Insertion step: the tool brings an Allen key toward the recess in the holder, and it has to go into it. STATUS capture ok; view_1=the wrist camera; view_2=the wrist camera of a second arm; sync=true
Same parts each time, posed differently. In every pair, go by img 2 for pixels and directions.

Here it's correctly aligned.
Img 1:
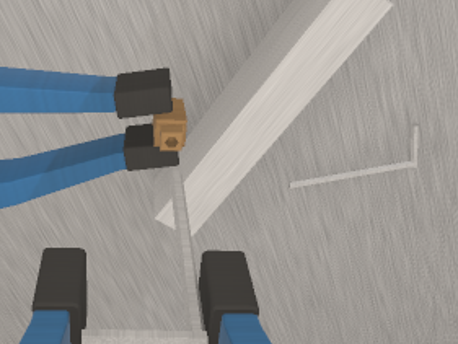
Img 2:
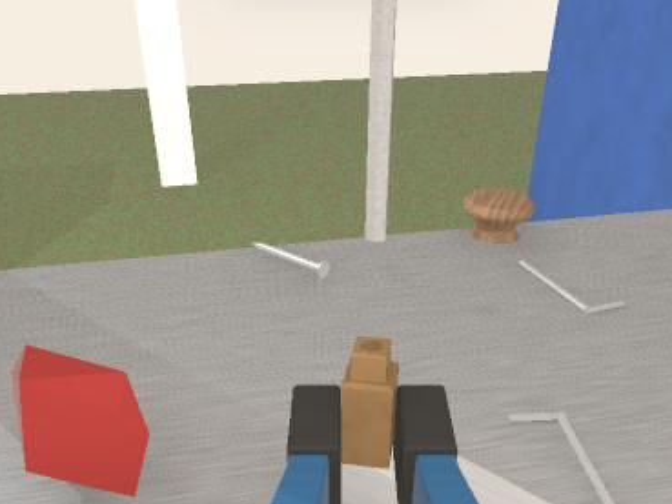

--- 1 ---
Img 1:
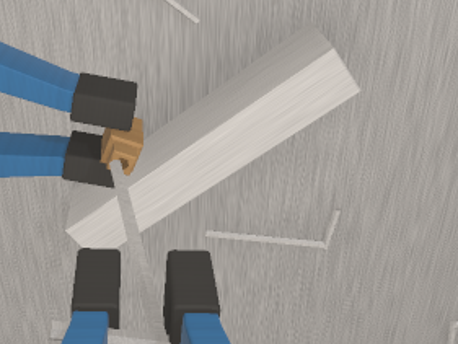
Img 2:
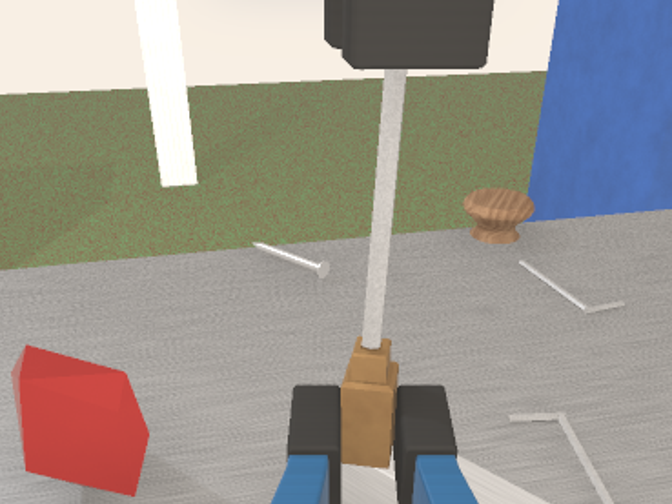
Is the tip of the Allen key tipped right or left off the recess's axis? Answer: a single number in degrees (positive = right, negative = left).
-3

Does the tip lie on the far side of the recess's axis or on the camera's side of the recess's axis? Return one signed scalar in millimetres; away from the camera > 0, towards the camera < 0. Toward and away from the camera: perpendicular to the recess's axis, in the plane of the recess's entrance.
-1.8

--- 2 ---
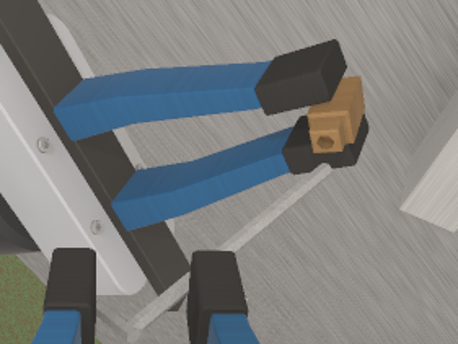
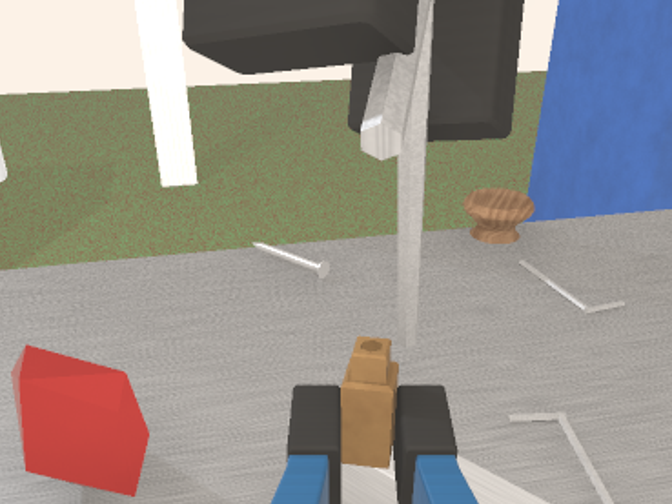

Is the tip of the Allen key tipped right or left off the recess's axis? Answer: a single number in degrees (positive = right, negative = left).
2

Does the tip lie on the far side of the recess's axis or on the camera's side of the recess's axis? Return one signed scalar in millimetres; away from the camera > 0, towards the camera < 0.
-0.6

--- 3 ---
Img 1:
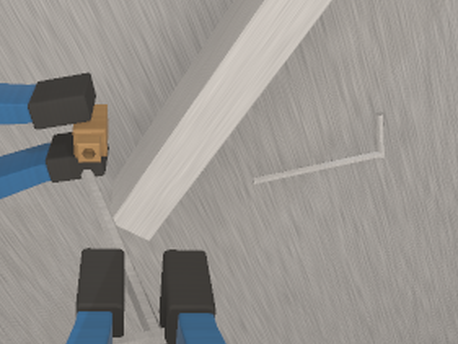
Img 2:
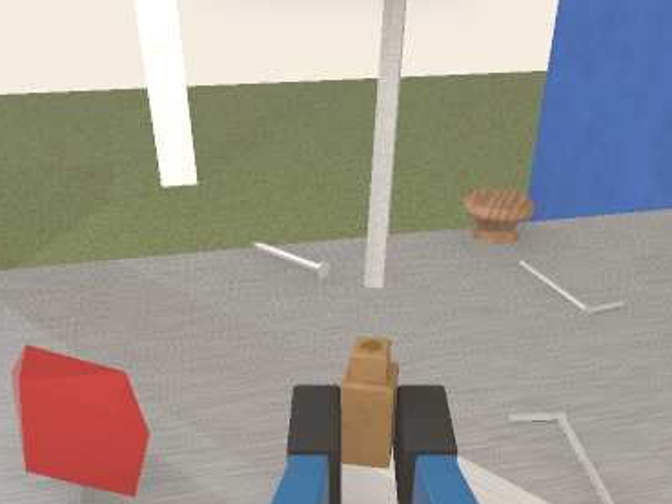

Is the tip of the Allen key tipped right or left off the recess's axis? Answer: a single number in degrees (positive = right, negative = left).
-2

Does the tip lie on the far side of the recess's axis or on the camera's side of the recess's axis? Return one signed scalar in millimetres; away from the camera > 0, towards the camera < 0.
0.2

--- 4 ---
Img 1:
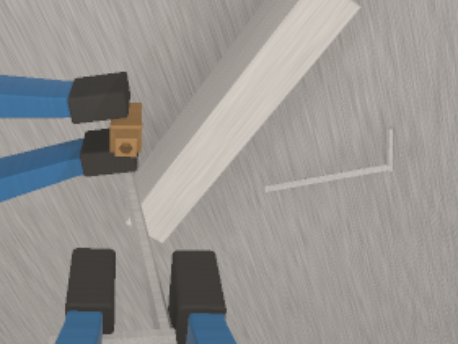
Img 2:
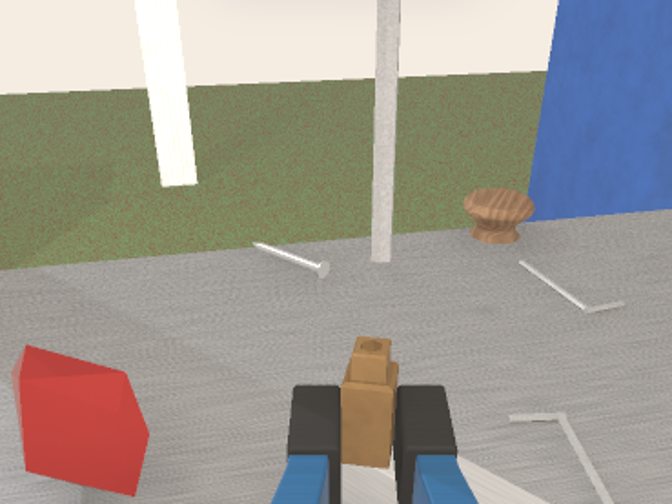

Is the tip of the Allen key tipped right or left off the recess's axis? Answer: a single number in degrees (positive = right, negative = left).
1

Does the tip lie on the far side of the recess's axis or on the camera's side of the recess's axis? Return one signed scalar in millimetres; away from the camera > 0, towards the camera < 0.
0.5

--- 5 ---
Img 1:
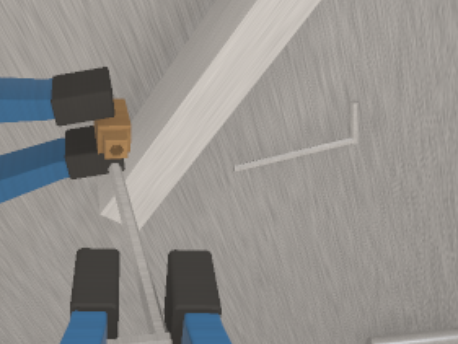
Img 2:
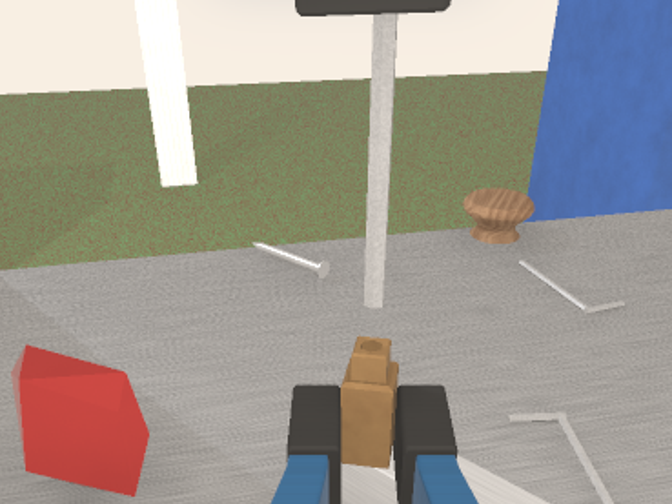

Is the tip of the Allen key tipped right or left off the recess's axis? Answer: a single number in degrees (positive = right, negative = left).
0

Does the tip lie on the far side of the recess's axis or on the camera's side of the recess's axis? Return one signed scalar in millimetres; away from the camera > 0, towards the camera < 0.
-1.5
